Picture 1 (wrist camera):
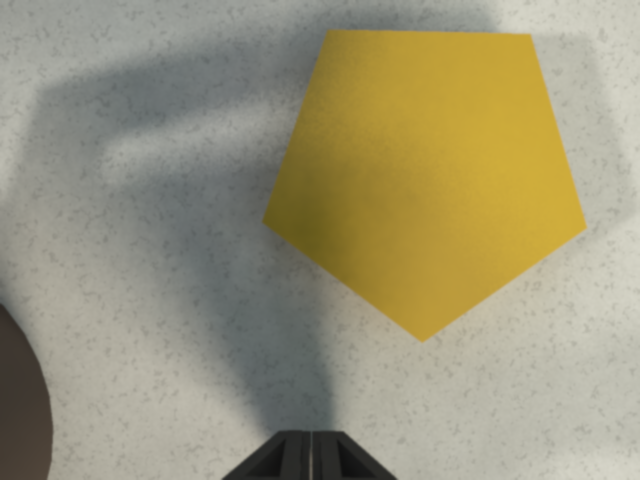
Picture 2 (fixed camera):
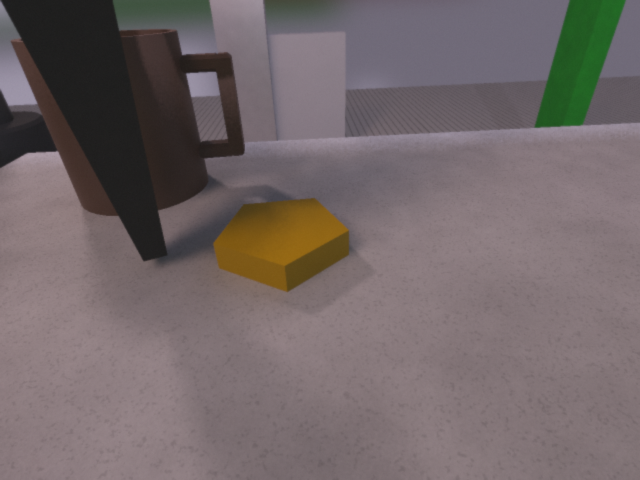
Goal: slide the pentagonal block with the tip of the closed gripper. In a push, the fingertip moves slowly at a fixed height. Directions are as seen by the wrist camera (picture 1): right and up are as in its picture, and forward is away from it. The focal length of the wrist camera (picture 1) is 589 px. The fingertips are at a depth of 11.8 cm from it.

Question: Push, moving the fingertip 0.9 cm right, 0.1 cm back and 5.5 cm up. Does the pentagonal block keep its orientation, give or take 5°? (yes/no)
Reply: no

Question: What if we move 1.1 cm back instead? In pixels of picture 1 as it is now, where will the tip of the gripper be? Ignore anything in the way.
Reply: [310, 479]
